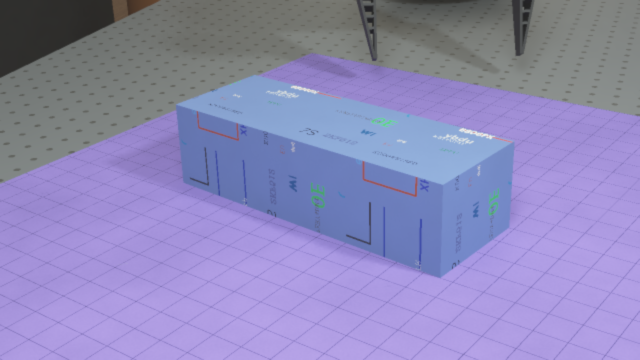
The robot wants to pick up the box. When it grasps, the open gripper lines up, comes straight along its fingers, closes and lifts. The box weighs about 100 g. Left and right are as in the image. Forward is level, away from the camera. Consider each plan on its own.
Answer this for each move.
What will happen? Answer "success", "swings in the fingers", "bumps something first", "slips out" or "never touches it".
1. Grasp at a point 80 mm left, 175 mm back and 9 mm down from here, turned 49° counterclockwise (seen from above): success
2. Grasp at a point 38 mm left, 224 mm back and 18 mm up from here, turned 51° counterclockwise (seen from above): success
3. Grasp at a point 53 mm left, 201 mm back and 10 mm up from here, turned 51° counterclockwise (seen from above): success
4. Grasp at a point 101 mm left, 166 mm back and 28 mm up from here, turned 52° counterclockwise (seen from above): success
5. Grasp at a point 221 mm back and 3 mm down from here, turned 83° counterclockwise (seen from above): slips out
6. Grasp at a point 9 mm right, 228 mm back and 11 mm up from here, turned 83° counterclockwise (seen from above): slips out
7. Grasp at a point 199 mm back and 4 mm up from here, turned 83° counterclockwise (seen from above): bumps something first
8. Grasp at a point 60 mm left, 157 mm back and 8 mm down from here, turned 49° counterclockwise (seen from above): bumps something first
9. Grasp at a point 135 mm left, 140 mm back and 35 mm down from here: bumps something first
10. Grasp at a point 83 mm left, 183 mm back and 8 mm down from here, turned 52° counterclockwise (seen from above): success
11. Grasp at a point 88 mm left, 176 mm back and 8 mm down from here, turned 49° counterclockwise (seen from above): success
